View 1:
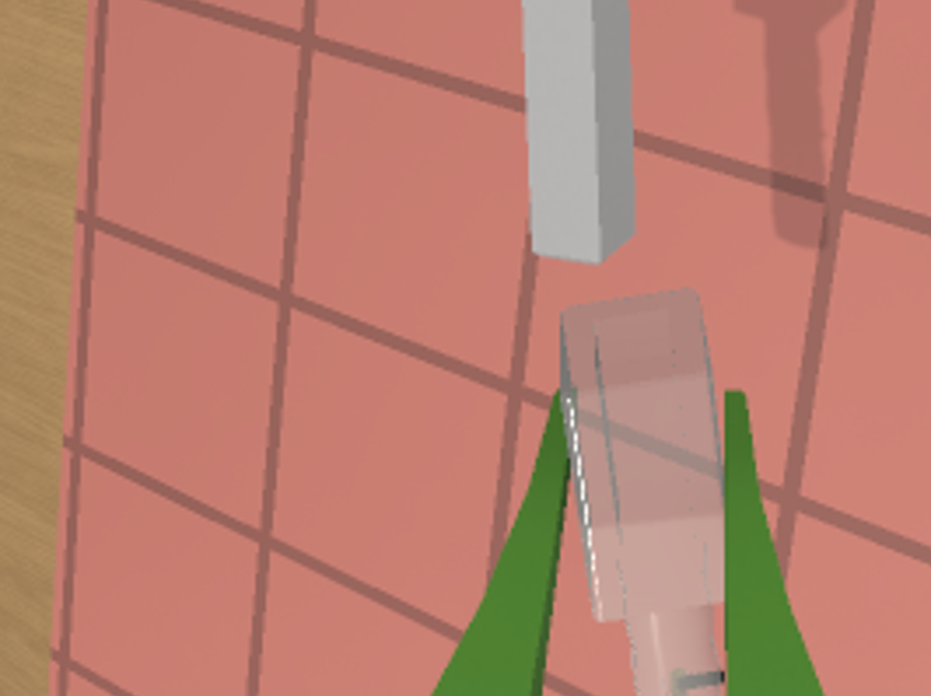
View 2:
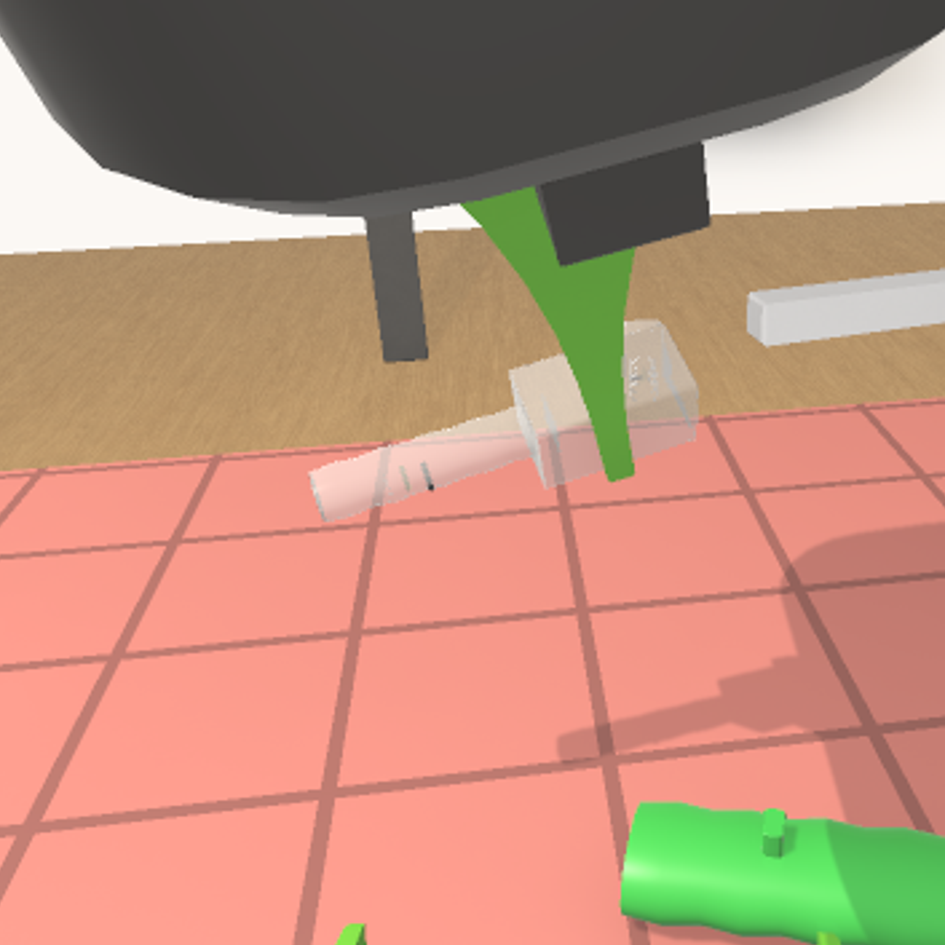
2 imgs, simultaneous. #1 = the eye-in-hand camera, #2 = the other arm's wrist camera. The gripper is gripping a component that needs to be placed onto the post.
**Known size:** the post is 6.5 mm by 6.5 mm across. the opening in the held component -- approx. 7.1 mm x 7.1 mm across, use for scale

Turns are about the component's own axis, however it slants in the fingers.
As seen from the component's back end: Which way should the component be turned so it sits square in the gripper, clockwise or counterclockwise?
counterclockwise
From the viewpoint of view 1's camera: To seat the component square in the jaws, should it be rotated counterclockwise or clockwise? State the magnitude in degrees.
clockwise, 6 deg
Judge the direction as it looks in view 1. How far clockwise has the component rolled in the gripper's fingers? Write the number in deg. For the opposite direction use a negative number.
-6
